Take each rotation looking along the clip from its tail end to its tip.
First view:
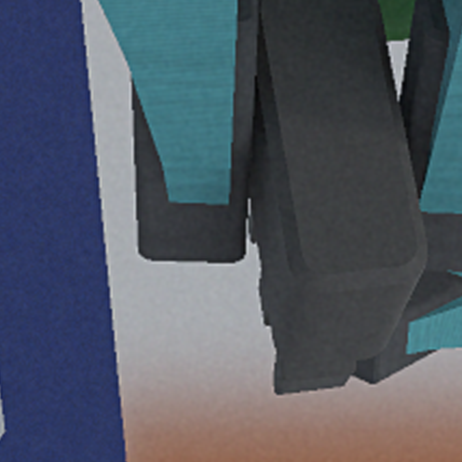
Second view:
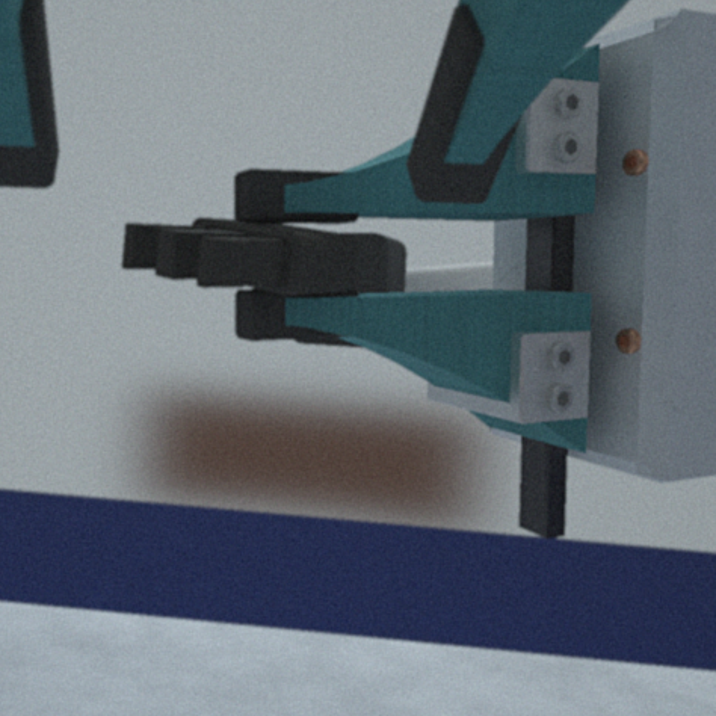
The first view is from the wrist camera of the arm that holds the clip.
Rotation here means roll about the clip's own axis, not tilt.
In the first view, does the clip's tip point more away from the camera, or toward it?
Away

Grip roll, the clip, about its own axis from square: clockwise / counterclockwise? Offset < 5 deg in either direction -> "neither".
Counterclockwise

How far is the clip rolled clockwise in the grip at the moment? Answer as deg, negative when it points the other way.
-9
